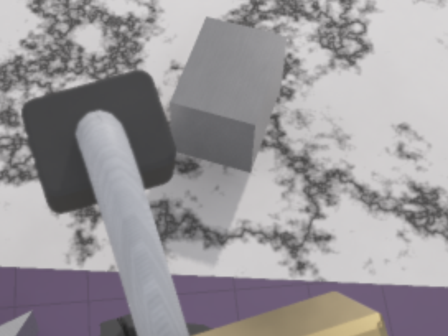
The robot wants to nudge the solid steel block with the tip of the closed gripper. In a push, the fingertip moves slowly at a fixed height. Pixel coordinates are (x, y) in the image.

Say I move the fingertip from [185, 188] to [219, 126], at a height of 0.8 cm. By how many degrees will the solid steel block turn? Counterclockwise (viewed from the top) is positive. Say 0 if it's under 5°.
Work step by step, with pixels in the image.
In the image, it goes mostly up.
The center of mass is at [228, 94]. Projected to the push's height, it's at [227, 111].
The push's line passes through the center of mass.
Pushing up, through the center of mass, slides it with almost no turn.
Answer: 0
